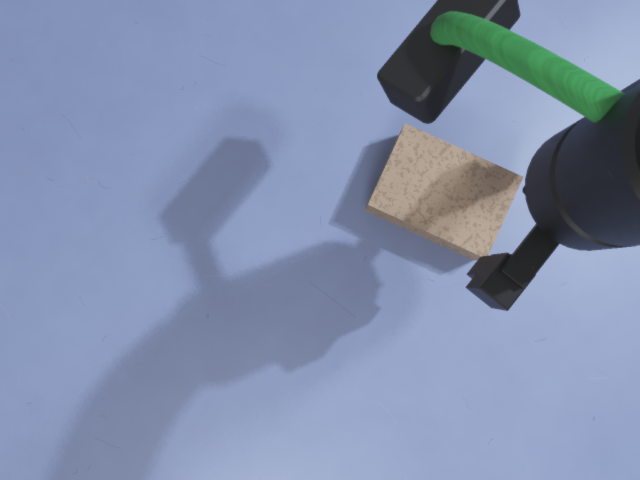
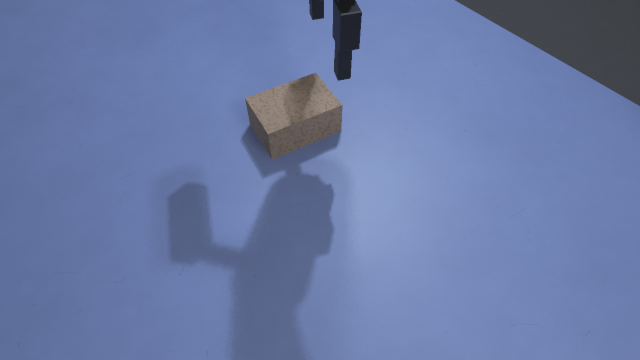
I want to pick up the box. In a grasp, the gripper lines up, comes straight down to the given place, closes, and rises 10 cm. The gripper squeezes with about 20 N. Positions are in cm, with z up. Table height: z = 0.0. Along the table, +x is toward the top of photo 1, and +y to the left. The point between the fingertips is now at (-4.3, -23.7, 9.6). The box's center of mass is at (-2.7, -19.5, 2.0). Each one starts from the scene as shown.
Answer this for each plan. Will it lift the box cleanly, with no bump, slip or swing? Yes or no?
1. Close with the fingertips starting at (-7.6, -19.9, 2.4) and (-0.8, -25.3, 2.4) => Yes
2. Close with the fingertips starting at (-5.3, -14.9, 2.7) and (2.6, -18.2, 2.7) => Yes
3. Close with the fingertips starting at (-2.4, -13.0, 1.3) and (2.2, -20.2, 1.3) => No
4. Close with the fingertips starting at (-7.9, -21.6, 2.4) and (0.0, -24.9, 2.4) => Yes
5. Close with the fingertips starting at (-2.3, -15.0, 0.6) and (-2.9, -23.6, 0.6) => No
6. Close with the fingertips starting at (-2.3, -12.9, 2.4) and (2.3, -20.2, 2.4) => No
